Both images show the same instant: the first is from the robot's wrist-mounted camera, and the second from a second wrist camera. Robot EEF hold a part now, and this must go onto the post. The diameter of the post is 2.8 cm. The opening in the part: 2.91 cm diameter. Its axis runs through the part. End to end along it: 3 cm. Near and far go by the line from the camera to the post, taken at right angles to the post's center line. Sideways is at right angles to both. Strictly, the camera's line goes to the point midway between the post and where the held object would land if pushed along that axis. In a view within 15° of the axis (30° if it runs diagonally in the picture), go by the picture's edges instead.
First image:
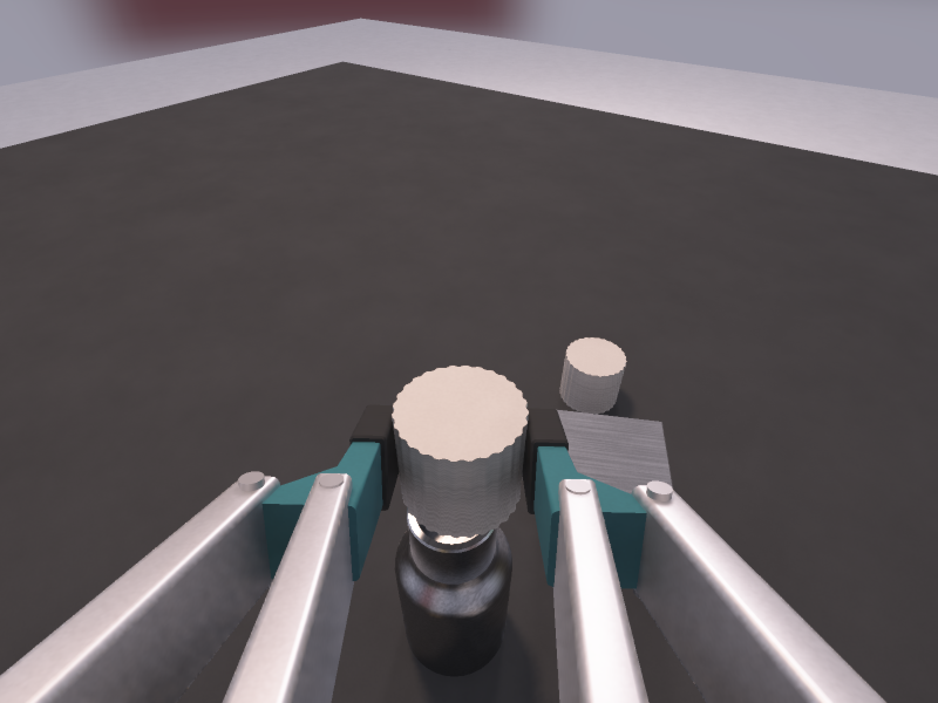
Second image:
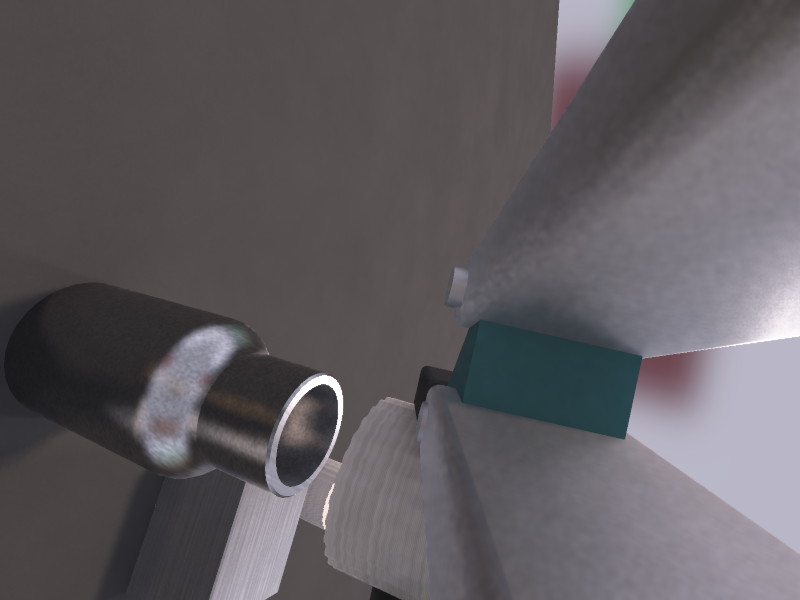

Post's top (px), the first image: (452, 509)
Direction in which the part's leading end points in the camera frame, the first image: [0.00, 0.79, 0.62]
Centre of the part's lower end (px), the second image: (368, 478)

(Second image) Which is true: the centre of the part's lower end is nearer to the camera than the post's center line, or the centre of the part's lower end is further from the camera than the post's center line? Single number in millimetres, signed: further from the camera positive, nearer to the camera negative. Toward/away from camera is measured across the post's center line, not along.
-2.2

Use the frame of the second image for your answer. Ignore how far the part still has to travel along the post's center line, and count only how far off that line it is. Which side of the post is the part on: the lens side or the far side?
the lens side

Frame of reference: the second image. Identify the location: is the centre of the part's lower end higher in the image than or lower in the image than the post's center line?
Lower

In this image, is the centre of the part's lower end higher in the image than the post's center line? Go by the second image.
No

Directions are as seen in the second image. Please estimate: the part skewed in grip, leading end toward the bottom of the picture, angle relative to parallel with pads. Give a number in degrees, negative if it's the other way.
0

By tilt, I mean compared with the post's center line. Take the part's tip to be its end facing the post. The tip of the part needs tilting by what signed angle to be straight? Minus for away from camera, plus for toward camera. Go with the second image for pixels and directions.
-2°
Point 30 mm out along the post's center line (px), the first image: (450, 445)
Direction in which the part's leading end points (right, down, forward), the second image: [-0.92, -0.19, 0.35]
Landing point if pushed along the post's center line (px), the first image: (461, 519)
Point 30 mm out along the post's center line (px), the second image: (435, 481)
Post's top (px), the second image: (310, 434)
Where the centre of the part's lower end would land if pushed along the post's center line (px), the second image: (298, 450)
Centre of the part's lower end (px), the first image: (461, 484)
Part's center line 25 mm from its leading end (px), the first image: (460, 421)
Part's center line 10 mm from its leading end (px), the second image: (414, 495)

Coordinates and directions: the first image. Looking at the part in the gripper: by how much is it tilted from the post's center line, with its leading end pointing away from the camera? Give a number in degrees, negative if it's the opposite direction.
-2
